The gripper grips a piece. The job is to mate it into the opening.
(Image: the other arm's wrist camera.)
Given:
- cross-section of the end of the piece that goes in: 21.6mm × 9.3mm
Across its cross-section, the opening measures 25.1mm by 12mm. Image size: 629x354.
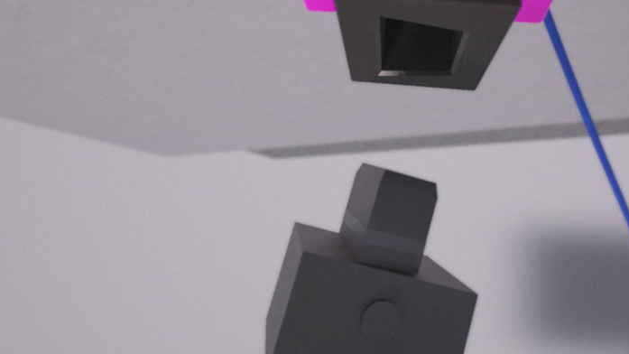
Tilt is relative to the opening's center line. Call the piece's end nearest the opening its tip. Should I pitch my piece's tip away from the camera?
Yes.
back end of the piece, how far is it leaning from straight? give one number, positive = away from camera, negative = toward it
+7°
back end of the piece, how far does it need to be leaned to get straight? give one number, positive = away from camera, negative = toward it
-7°
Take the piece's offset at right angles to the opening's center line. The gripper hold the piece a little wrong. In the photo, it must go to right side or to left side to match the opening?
Right side
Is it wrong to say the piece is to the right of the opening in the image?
Yes
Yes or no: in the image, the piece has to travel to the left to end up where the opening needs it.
No
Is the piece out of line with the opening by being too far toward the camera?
No
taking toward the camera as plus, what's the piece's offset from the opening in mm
-4.8 mm
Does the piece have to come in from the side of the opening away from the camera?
Yes
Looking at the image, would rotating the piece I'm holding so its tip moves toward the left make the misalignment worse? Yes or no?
No
